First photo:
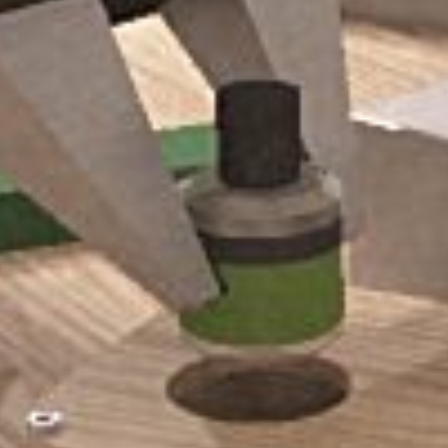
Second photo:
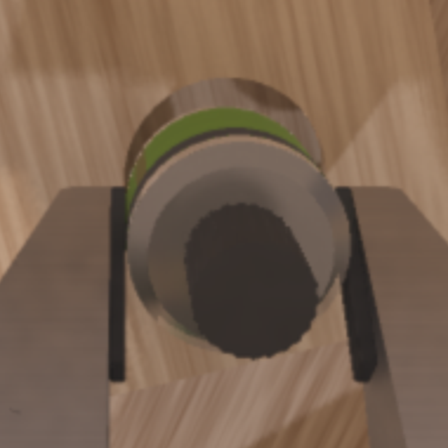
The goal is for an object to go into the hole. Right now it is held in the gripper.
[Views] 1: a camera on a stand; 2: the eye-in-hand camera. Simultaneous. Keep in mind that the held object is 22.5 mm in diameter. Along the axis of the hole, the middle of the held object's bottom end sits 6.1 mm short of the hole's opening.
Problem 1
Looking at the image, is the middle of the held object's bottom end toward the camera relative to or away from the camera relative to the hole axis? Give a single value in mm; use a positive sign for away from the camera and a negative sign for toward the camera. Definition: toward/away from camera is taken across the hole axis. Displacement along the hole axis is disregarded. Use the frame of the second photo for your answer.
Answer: 0
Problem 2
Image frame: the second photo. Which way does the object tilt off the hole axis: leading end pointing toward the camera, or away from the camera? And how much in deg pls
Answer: 0°
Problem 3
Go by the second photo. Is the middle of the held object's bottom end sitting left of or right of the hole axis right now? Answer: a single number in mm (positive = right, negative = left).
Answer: -1
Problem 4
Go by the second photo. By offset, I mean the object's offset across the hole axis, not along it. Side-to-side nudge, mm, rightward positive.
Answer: 1 mm
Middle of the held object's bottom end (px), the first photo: [261, 340]
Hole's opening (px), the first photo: [259, 385]
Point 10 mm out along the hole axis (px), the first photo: [258, 316]
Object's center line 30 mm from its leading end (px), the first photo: [258, 129]
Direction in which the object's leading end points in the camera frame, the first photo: [0.00, 0.97, 0.22]
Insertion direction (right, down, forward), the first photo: [0.00, 0.97, 0.22]
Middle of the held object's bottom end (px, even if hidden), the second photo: [220, 195]
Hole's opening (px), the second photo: [224, 178]
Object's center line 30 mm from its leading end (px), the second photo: [248, 280]
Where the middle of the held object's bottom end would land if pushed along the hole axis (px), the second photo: [215, 182]
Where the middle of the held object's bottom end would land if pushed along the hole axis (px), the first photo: [262, 382]
